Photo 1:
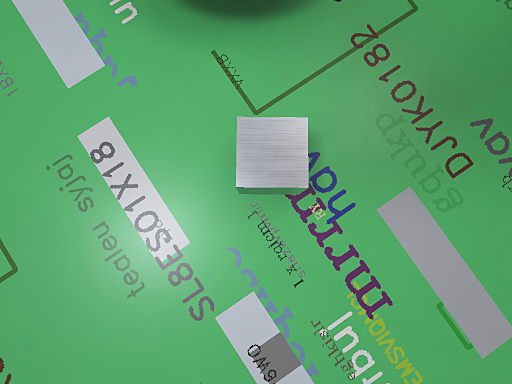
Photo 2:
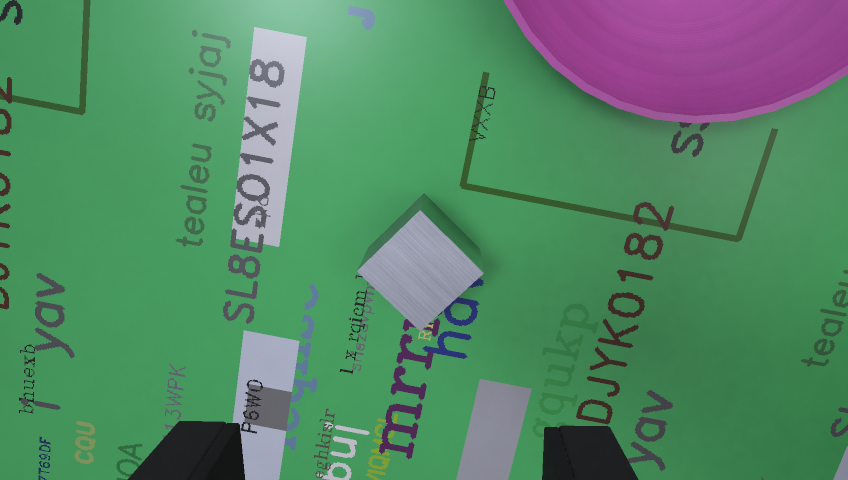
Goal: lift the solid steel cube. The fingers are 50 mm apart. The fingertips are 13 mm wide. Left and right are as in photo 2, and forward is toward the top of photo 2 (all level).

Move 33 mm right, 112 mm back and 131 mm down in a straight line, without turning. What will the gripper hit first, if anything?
Nothing
